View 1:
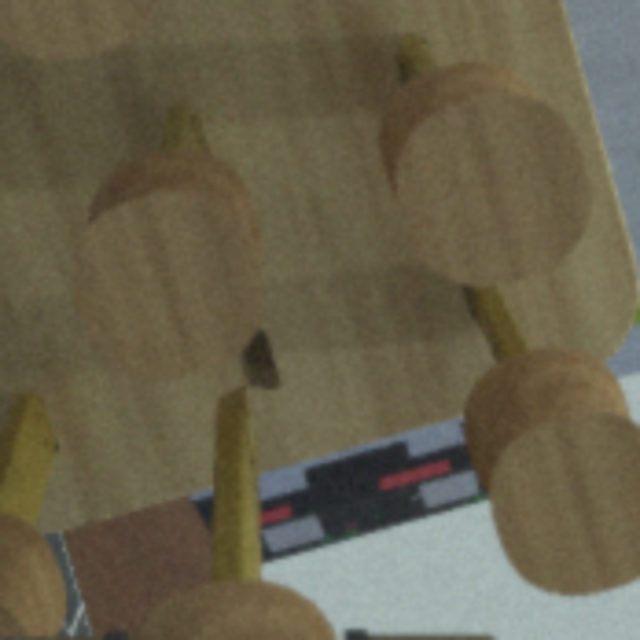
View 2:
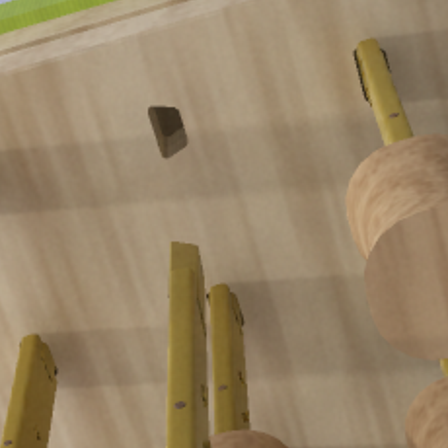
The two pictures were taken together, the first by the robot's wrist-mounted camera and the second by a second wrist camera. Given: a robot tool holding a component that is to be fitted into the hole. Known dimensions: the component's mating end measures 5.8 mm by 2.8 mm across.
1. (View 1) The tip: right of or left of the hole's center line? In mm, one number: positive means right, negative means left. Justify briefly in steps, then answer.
Tip at (236, 415), hole at (257, 362)
Gap along the axis ≈ 27.3 mm
Pushed straight in, it lands at (236, 325)
Its miss has a component of 19.8 px left
Scale that way ≈ 9.88 px/mm
Offset = 19.8 / 9.88 = 2.0 mm
Answer: -2.0
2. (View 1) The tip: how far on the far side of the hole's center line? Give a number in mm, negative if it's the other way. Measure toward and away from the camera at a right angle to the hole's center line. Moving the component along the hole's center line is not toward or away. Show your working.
View 1: tip at (236, 415), hole at (257, 362)
View 2: tip at (187, 262), hole at (169, 129)
Let g be the gap along the axis, d the offset away from view 1's camera, and s the offset to the right in view 1
s ≈ -2.0 mm
In view 1 it looks 4.5 mm out along the axis: 0.3 g + 0.95 d + 0.02 s = 4.5
In view 2 it looks 12.8 mm out along the axis: 0.34 g - 0.94 d + 0.04 s = 12.8
Solving: g = 27.3 mm, d = -3.8 mm
Answer: -3.8
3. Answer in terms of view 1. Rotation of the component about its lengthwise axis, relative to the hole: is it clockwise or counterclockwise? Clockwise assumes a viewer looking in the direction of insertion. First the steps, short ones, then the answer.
Across its tip, its midline runs from (224, 417) to (249, 413)
Matched to the hole, that would run from (224, 419) to (249, 412)
So it's rolled about 6° clockwise
Answer: clockwise
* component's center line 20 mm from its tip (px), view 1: (237, 503)
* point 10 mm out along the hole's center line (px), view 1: (258, 394)
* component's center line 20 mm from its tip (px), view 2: (188, 357)
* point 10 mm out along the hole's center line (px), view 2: (168, 161)
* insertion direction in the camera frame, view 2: [0.00, -0.48, 0.88]
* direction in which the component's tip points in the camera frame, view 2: [0.00, -0.48, 0.88]
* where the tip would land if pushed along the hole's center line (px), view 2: (187, 162)
